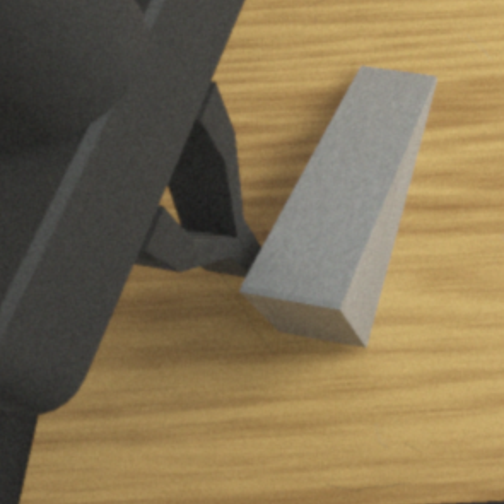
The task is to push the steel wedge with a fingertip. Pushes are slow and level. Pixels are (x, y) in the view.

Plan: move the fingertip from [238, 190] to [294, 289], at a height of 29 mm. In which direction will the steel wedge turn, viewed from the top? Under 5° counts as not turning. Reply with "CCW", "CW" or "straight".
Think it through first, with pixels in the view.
In the view, it goes mostly down.
The center of mass is at [344, 219]. Projected to the push's height, it's at [336, 204].
The push's line passes left of the center of mass.
Pushing down, left of the center of mass, turns it counterclockwise.
Answer: CCW
